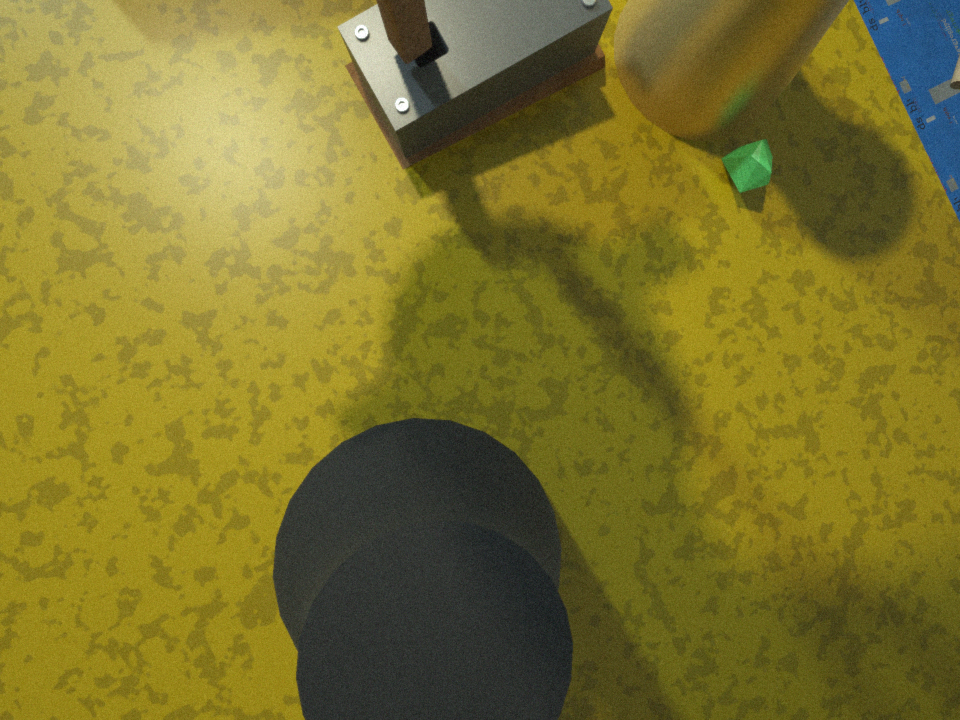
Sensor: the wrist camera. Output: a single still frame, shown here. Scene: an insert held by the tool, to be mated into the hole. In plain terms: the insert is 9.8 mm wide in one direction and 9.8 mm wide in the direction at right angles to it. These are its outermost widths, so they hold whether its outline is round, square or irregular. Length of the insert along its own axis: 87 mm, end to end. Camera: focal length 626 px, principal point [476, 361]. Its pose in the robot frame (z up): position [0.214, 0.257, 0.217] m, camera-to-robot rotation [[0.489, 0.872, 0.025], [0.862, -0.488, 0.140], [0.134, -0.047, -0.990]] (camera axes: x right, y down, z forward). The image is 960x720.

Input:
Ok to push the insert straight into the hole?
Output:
Not yet. Swing the insert's back end 2 degrees to the near side, pivoting on its tip. Twist it 6 degrees clockwise, as seen from its back end. Move the insert 4.5 mm right and 1.4 mm to the far side. Then guide it straight in.
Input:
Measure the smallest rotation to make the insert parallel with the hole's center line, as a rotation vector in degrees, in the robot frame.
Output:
[0, 2, 0]
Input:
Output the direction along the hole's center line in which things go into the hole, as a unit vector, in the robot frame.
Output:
[0.00, 0.15, -0.99]
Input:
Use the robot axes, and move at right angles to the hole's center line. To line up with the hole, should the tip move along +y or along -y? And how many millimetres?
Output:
+y, 4.6 mm
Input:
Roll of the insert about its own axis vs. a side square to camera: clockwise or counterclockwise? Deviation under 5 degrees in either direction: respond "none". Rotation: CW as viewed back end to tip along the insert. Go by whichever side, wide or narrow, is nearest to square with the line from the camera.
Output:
counterclockwise
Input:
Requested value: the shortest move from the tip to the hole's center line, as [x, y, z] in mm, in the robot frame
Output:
[0.1, 4.6, 0.7]
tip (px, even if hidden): [410, 43]
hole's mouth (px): [425, 44]
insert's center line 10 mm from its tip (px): [405, 24]
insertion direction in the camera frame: [0.00, -0.03, 1.00]
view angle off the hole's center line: 26 degrees
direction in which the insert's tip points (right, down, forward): [0.02, 0.01, 1.00]
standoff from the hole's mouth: 5.5 mm
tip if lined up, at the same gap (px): [424, 35]
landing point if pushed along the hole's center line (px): [412, 51]
